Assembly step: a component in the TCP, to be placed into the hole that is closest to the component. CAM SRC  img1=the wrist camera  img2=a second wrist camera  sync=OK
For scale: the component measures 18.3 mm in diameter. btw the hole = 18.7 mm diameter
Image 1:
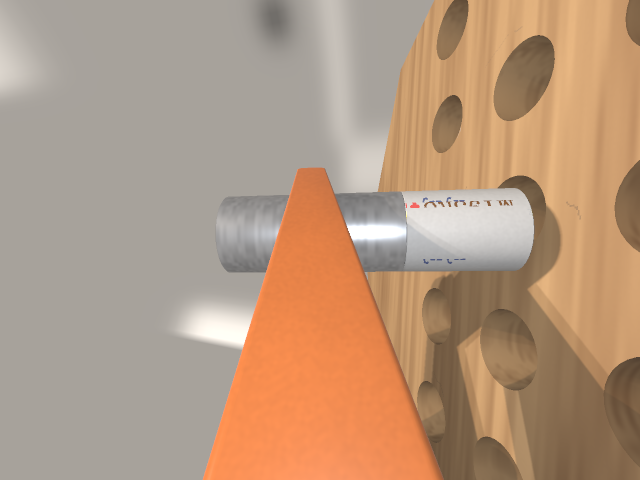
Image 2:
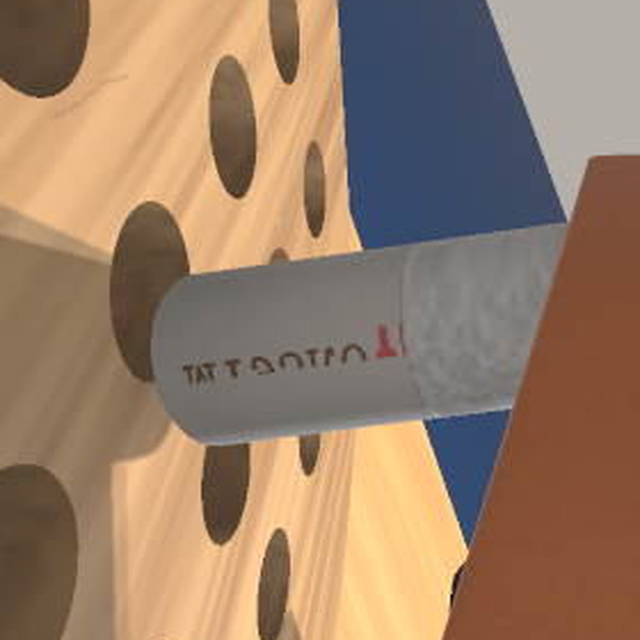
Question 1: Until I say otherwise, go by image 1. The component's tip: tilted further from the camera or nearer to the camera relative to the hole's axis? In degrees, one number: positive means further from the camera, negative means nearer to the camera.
-15

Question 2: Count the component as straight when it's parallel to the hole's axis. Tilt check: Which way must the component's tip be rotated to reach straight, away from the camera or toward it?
The tip must be rotated 15° away from the camera.

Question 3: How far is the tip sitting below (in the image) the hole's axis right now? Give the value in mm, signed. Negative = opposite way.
3.5

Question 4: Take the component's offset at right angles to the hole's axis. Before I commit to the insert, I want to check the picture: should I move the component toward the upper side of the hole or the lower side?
Move it toward the upper side in the picture.
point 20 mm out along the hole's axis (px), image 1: (437, 208)
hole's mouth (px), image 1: (513, 214)
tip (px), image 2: (209, 359)
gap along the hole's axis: 4.8 mm
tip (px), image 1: (513, 229)
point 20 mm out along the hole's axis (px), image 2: (359, 296)
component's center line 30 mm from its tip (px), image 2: (485, 323)
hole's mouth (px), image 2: (155, 292)
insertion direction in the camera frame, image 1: [0.98, 0.05, 0.18]

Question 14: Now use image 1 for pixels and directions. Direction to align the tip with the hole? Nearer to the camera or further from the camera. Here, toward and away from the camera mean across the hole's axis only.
further
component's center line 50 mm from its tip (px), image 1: (291, 233)
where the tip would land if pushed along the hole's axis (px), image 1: (531, 230)
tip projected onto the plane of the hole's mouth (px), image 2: (159, 359)
